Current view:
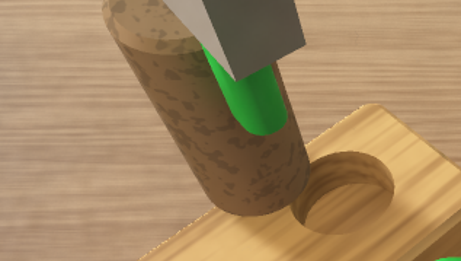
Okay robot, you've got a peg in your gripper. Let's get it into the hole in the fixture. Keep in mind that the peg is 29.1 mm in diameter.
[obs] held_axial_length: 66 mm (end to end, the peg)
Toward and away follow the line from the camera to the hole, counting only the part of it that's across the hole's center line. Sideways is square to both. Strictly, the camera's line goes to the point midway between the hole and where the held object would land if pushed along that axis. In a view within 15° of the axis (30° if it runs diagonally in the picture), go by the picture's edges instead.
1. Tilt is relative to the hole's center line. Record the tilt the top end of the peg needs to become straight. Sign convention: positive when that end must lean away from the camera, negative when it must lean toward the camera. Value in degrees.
6°
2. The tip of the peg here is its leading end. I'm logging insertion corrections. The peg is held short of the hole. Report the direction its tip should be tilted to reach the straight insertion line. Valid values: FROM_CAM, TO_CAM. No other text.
TO_CAM
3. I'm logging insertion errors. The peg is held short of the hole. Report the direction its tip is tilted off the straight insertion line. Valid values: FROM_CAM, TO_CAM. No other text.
FROM_CAM
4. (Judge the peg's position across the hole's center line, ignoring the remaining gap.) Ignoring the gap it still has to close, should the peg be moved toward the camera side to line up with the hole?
Yes
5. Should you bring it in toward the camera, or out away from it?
In toward the camera
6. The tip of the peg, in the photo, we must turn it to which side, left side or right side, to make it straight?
right
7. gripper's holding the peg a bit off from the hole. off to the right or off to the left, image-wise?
to the left
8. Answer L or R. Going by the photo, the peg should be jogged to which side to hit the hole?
R
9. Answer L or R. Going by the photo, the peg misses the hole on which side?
L
